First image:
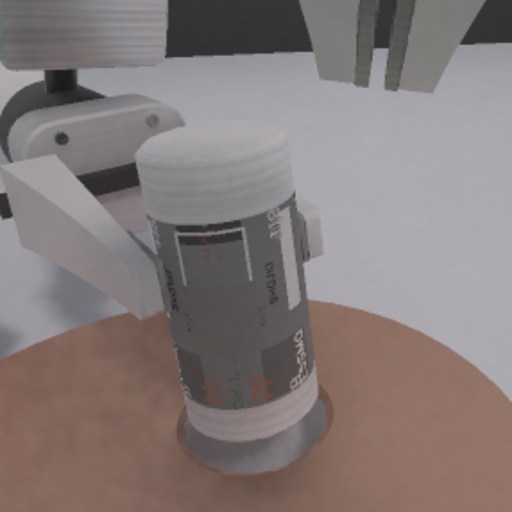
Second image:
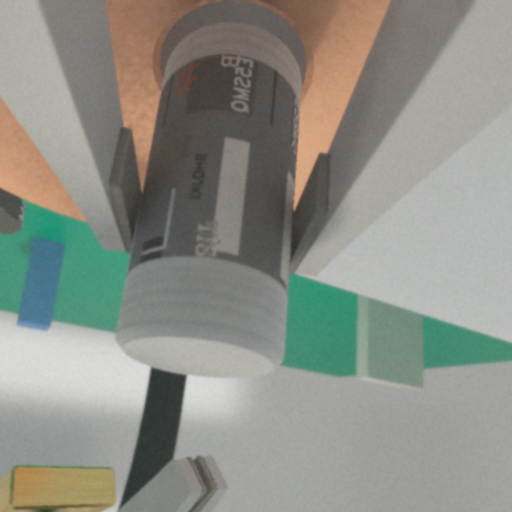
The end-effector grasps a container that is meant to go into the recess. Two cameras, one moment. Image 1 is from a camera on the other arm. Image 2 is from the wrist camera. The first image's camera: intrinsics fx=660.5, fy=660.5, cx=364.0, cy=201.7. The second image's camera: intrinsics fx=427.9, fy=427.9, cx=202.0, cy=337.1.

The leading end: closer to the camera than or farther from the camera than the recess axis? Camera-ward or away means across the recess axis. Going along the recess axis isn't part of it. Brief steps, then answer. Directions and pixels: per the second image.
The second image: leading end at (232, 84), recess at (231, 76)
The first image: leading end at (254, 402), recess at (256, 416)
Let g be the gap along the axis, d the offset away from the second image's camera, and s the offset to the right in the second image
s ≈ 0.4 mm
In the second image it looks 2.0 mm out along the axis: 0.72 g + 0.7 d = 2.0
In the first image it looks 4.0 mm out along the axis: 0.76 g - 0.59 d + 0.27 s = 4.0
Solving: g = 4.1 mm, d = -1.3 mm
So: closer
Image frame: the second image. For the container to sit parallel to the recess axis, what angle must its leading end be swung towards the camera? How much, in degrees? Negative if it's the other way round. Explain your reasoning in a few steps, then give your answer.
Leading end at (232, 84)
50 mm back along its center line: (212, 241)
If it were straight, that would be at (216, 248)
The difference has a component of 6.5 px closer to the camera
At about 1.72 px/mm, that's 6.5 / 1.72 = 3.8 mm
Its back end leans asin(3.8 / 50) = 4° that way, so its leading end points farther from the camera
So: +4
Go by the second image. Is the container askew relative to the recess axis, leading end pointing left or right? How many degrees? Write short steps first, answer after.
Leading end at (232, 84)
50 mm back along its center line: (212, 241)
If it were straight, that would be at (216, 248)
The difference has a component of 4.4 px left
At about 3.97 px/mm, that's 4.4 / 3.97 = 1.1 mm
Its back end leans asin(1.1 / 50) = 1° that way, so its leading end points right
So: 1° right
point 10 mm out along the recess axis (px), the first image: (253, 388)
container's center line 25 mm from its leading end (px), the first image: (242, 328)
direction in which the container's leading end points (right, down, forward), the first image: [0.08, 0.93, 0.35]
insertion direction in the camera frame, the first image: [0.01, 0.92, 0.39]
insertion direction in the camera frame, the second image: [0.10, -0.97, 0.22]
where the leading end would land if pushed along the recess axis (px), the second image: (233, 72)
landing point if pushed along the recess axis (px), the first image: (255, 412)
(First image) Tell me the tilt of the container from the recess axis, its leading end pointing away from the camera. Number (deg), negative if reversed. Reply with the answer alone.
-3
